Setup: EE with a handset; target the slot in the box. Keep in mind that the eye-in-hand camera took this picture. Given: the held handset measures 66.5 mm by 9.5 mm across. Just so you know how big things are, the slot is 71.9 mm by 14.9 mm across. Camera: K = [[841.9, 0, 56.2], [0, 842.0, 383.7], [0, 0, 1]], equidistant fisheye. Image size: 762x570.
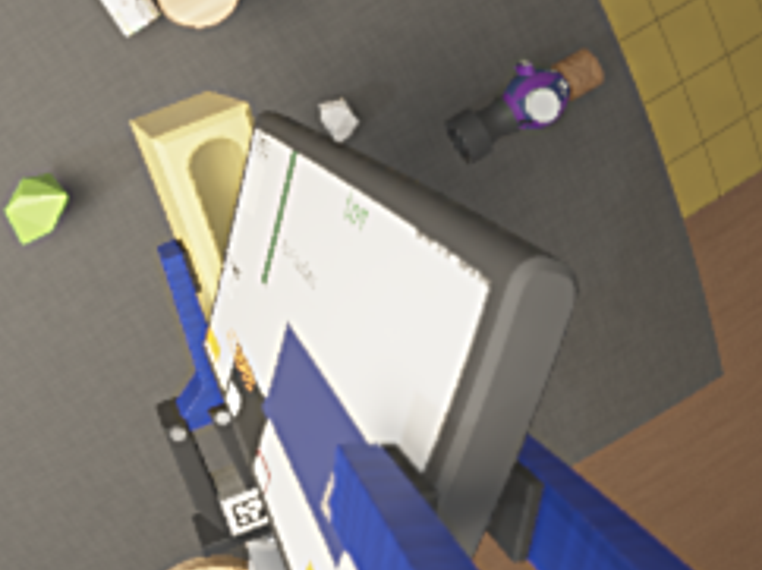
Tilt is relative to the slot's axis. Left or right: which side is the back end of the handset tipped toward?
Left
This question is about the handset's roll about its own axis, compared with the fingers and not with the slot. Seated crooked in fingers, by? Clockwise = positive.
+11°
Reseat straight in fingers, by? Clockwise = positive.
-11°
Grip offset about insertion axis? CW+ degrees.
+11°
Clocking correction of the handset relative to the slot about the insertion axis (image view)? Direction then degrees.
CCW 32 deg
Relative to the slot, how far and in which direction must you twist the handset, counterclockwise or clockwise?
Twist it 32° counterclockwise.
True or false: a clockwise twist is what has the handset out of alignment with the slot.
True
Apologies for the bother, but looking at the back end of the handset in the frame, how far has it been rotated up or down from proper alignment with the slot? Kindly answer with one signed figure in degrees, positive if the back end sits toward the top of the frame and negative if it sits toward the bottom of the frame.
-2°
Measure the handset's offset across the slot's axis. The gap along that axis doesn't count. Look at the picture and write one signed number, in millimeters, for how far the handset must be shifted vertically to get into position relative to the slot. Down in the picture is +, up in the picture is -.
+9 mm
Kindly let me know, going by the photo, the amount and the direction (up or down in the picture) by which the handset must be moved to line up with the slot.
Down, 9 mm
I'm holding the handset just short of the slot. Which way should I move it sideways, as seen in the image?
Right.
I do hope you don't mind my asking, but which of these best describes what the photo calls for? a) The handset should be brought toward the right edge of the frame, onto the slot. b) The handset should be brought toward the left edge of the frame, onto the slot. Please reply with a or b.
a
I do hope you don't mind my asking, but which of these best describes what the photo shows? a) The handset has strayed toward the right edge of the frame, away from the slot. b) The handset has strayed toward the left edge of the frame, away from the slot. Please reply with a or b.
b
